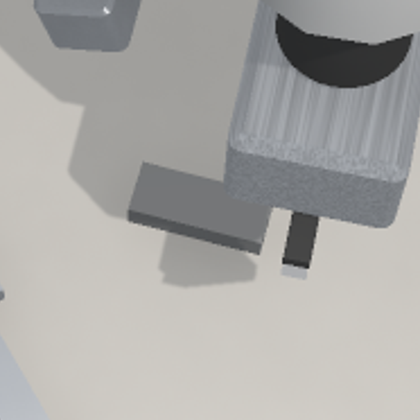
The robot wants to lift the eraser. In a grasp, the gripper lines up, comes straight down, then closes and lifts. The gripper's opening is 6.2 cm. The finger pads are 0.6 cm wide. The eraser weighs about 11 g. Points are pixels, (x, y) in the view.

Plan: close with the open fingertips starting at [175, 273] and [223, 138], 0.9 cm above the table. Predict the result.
It's held firmly, and lifts cleanly.
